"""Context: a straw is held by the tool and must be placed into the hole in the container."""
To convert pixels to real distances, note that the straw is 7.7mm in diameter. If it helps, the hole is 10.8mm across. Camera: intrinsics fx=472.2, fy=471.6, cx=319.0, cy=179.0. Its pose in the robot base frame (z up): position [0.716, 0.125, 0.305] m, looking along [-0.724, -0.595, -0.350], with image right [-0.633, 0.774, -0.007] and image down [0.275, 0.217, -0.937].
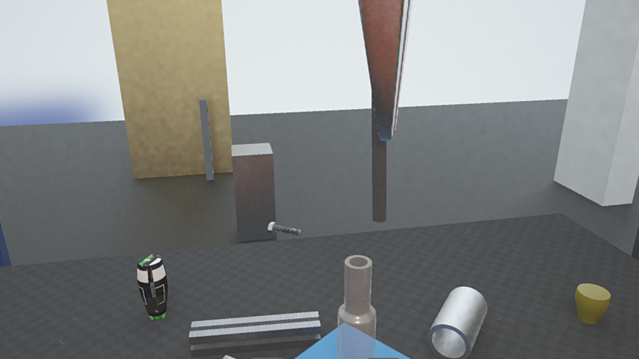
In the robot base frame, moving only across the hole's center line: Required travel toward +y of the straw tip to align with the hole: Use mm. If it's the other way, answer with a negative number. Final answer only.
-9.9
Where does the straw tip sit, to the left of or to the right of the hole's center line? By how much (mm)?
11.0 mm right
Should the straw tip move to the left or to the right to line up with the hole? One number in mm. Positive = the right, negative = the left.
-11.0
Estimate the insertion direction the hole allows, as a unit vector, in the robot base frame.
[0.00, 0.00, -1.00]
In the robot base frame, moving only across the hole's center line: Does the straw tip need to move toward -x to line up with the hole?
No
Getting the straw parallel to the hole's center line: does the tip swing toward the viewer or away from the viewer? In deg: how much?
1° toward
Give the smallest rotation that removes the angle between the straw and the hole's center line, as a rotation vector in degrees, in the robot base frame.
[-1, -2, 0]
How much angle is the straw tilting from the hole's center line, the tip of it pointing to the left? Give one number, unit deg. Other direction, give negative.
-2
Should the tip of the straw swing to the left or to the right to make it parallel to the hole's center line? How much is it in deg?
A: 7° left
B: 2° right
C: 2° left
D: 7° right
C
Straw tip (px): [379, 219]
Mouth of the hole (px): [358, 261]
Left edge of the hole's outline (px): [348, 261]
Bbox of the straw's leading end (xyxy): [372, 216, 386, 222]
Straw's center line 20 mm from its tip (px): [379, 185]
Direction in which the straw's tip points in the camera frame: [0.05, 0.93, 0.36]
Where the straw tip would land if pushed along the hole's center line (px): [377, 263]
